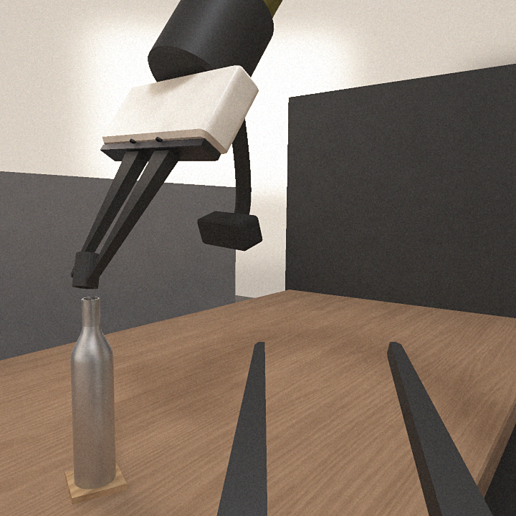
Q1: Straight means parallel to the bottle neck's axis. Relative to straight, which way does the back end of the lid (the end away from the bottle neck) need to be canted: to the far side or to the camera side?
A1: Camera side
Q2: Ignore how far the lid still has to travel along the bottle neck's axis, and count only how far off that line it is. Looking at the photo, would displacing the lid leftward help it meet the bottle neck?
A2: No
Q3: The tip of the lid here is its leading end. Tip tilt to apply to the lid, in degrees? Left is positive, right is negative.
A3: -8°
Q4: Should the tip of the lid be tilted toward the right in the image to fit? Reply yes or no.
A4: yes
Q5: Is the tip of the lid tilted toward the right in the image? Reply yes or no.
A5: no
